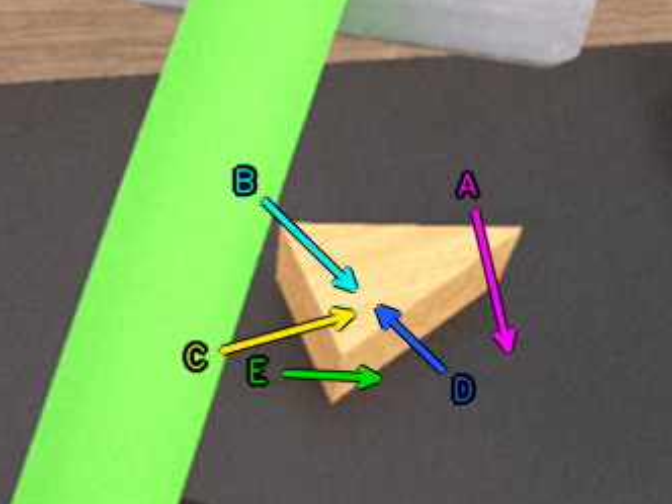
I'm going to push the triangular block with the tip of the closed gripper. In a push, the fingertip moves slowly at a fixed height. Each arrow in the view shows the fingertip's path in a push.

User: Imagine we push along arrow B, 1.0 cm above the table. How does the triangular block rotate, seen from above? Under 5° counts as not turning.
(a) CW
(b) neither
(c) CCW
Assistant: c
